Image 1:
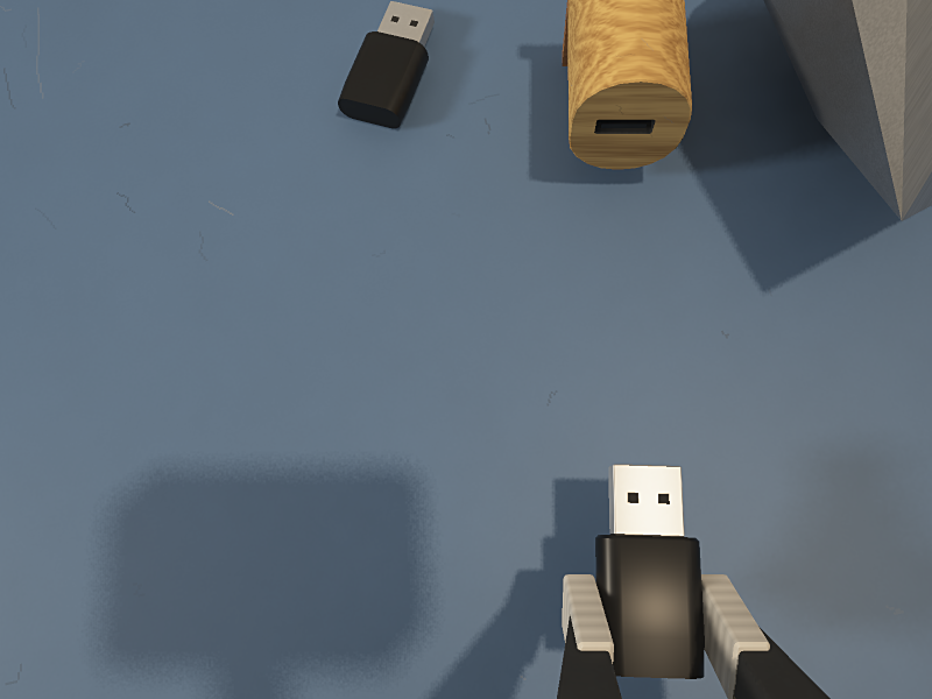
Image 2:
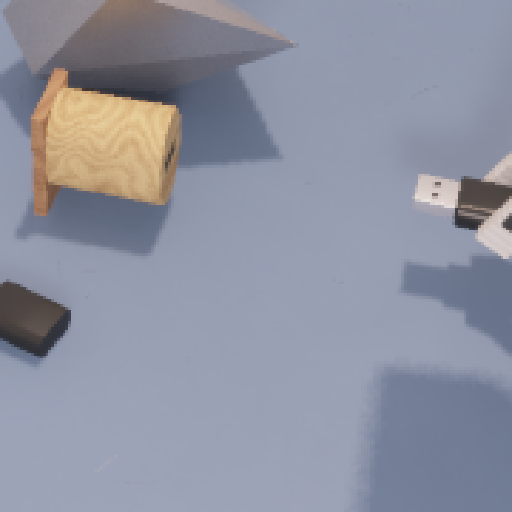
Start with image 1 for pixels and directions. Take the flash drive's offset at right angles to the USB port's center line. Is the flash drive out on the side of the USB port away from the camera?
No
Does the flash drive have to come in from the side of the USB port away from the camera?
No
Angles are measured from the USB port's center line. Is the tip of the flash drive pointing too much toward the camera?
Yes
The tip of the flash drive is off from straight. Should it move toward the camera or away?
away
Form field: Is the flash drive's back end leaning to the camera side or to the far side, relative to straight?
The back end leans 2° to the far side.
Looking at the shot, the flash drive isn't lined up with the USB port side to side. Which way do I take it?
Left
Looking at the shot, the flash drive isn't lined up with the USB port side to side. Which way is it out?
Right
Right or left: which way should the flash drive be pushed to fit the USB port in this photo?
It should be pushed to the left.
